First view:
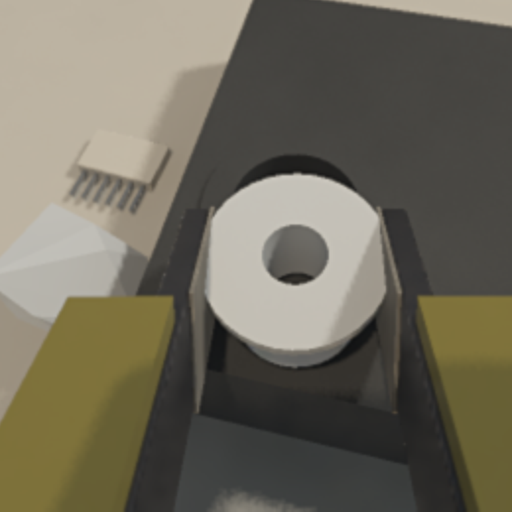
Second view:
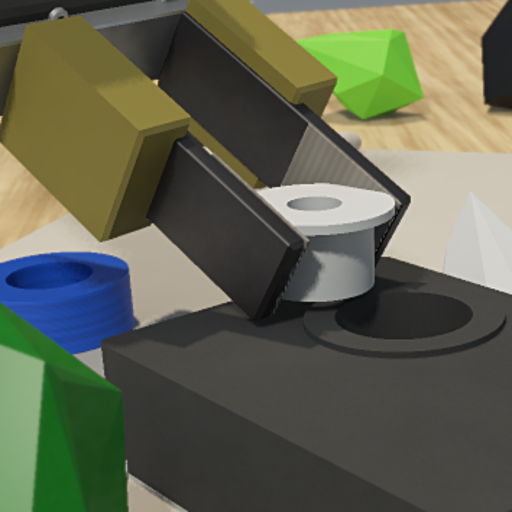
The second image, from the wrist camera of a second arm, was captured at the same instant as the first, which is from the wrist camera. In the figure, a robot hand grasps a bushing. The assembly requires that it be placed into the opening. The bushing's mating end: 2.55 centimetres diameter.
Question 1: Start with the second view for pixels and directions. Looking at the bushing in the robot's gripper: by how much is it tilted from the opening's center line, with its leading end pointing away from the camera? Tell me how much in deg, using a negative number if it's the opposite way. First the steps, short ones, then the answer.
If it were straight, the bushing would be seen about 71° from end-on
It's seen about 72° from end-on
Its upper end leans 72 - 71 = 1° farther from the camera, so its leading end points closer to the camera
=> -1

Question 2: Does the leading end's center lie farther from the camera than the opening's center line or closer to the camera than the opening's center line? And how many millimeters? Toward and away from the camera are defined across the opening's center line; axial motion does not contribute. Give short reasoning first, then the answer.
The second view: leading end at [316, 282], opening at [403, 314]
The first view: leading end at [296, 300], opening at [295, 207]
Let g be the gap along the axis, d the offset away from the second view's camera, and s the offset to the right in the second view
s ≈ -18.4 mm
In the second view it looks 7.5 mm out along the axis: 0.94 g + 0.34 d + 0.01 s = 7.5
In the first view it looks 0.2 mm across the axis (right is positive): -0.79 d - 0.61 s = 0.2
Solving: g = 3.1 mm, d = 14.0 mm
=> Farther, 14.0 mm

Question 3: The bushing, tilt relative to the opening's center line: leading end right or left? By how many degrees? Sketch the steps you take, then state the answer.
Leading end at [316, 282]
10 mm back along its center line: [315, 238]
If it were straight, that would be at [314, 238]
The difference has a component of 1.1 px right
At about 4.61 px/mm, that's 1.1 / 4.61 = 0.2 mm
Its upper end leans asin(0.2 / 10) = 1° that way, so its leading end points left
=> Left, 1°
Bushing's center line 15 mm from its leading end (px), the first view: [295, 261]
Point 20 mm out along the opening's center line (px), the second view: [401, 222]
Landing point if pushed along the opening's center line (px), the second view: [316, 296]
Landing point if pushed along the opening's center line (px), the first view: [296, 307]

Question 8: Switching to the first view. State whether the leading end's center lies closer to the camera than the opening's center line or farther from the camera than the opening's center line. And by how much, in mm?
Closer, 23.1 mm

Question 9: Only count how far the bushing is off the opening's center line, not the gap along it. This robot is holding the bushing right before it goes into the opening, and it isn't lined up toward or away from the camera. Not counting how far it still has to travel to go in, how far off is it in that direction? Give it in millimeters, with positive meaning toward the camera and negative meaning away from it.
+23.1 mm

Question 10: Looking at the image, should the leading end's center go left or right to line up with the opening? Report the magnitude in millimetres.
Left, 0.3 mm
